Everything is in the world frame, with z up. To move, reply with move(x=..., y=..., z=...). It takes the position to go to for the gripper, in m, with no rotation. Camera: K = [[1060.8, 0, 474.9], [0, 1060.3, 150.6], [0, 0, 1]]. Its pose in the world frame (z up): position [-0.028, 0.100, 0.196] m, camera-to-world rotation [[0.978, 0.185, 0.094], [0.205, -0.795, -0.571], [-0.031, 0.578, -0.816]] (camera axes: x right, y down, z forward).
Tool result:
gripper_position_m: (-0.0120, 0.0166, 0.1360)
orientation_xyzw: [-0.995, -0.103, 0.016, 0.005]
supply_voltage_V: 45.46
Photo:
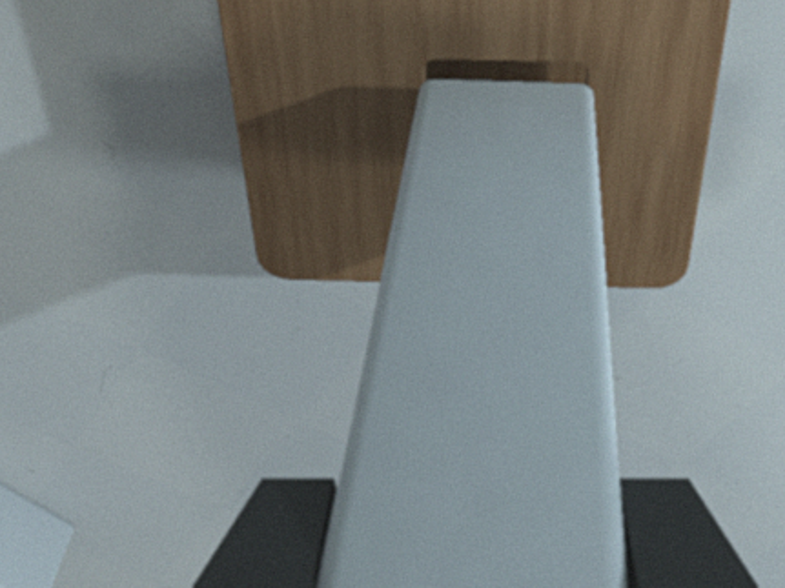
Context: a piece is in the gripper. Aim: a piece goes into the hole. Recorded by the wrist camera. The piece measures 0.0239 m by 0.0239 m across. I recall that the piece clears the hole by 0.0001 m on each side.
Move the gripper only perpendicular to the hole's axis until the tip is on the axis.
move(x=-0.0118, y=0.0149, z=0.1360)
